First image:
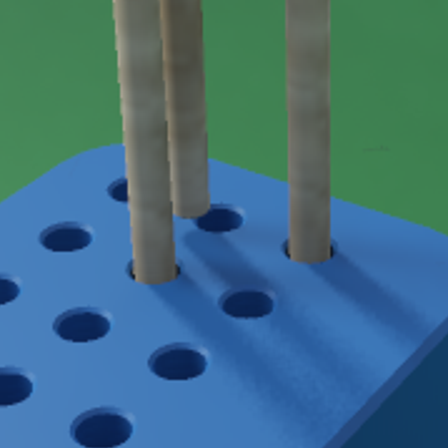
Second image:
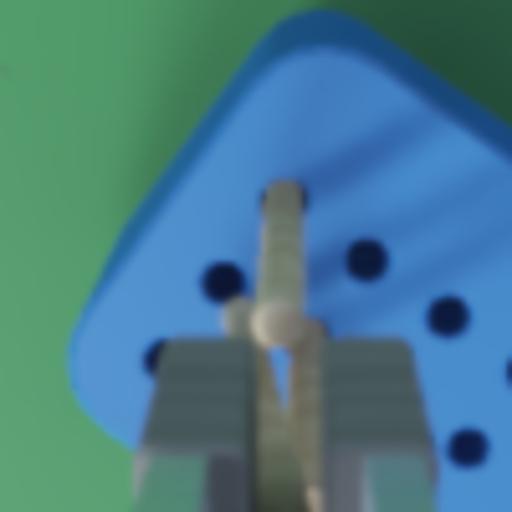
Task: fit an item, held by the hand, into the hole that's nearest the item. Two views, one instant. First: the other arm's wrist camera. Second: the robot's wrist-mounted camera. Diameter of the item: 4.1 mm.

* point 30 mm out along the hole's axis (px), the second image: (210, 363)
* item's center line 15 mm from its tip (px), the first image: (183, 85)

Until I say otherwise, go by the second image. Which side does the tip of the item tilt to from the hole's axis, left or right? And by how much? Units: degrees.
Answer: 5° left

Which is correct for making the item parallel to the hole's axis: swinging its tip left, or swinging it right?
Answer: right

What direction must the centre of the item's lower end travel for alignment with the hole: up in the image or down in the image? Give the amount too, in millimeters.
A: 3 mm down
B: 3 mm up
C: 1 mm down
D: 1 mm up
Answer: B

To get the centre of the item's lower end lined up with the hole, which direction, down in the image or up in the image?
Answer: up

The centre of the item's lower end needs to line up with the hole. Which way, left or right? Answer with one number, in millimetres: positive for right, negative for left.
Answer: -2

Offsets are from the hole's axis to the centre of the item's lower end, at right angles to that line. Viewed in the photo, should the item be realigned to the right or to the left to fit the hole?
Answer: Left
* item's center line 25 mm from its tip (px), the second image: (255, 382)
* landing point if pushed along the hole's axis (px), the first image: (191, 228)

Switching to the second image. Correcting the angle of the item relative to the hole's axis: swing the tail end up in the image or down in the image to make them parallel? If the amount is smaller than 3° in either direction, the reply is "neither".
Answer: neither
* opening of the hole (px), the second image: (224, 282)
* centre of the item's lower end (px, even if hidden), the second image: (241, 314)
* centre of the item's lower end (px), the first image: (190, 210)
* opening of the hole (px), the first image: (219, 217)
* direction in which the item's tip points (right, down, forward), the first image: [-0.02, 0.80, 0.60]
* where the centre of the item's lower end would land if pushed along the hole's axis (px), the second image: (241, 308)
